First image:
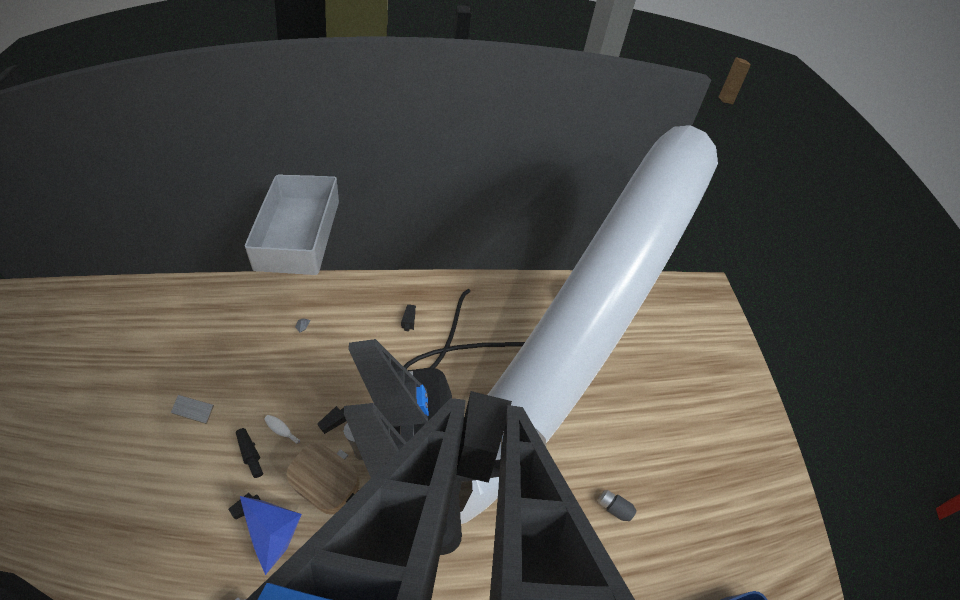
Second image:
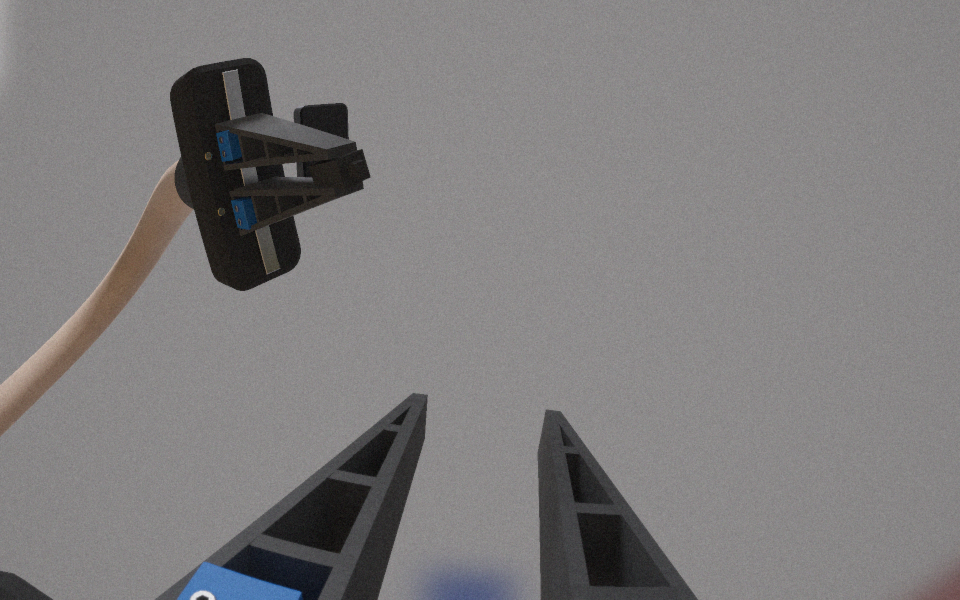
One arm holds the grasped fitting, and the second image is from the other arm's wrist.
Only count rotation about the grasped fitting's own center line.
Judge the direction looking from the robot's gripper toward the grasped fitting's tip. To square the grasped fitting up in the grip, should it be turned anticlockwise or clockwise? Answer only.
anticlockwise
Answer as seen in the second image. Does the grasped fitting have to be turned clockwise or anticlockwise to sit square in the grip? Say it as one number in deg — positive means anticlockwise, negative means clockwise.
-7
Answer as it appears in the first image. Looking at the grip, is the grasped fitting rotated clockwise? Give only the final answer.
yes
